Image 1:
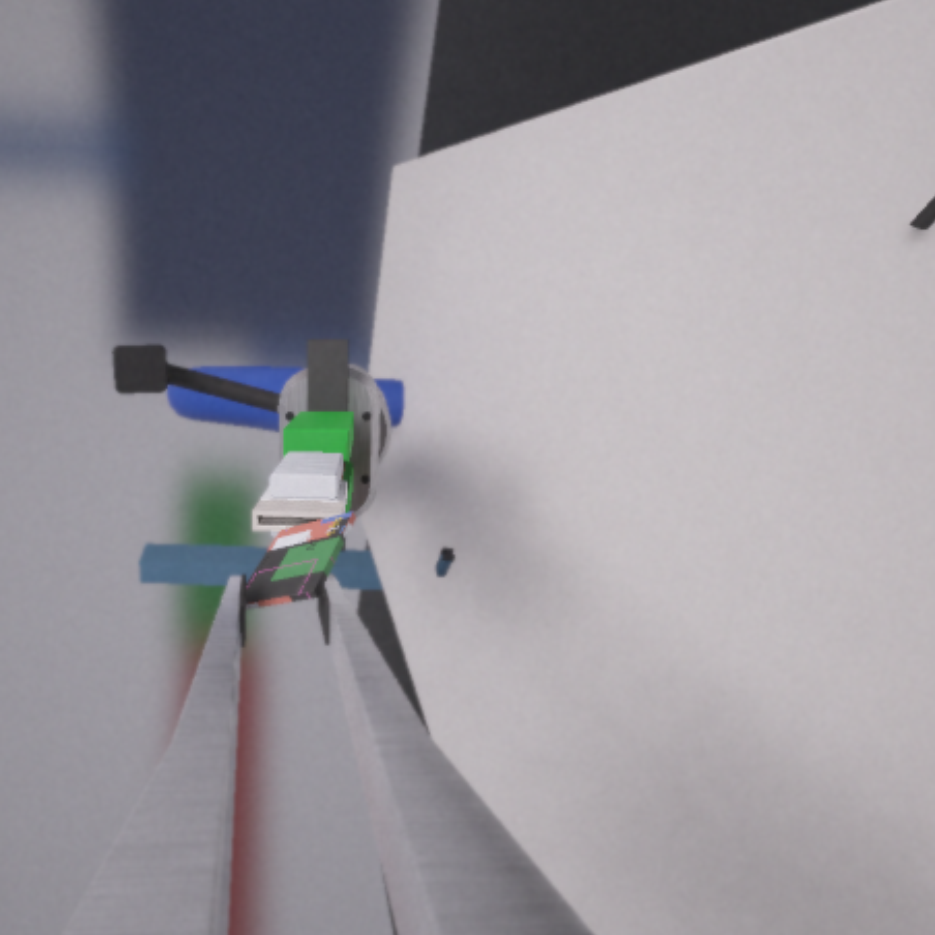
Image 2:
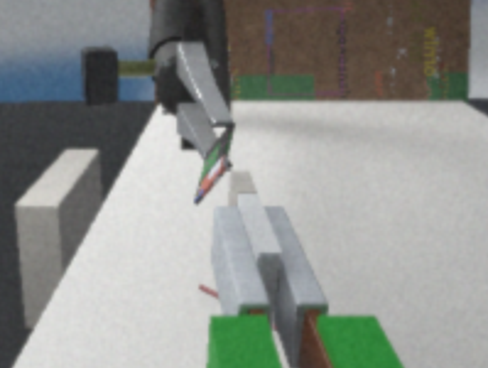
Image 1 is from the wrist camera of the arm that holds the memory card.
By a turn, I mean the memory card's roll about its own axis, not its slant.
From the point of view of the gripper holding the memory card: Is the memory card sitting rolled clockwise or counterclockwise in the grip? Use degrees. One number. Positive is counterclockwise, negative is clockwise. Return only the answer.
+31
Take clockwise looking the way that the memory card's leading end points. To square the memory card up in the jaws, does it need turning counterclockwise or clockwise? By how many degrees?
Clockwise, 31°
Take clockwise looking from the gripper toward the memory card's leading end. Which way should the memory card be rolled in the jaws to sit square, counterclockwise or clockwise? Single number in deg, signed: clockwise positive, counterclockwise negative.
+31
